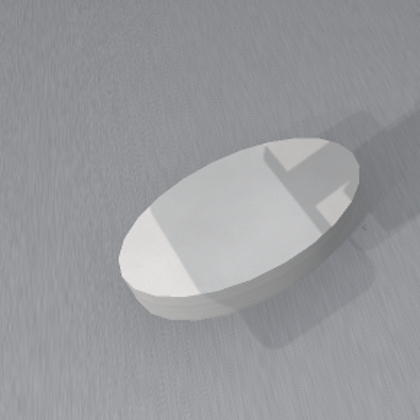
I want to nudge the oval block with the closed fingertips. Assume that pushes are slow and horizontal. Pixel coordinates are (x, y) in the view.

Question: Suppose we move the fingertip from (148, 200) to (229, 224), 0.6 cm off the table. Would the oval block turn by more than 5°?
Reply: No.
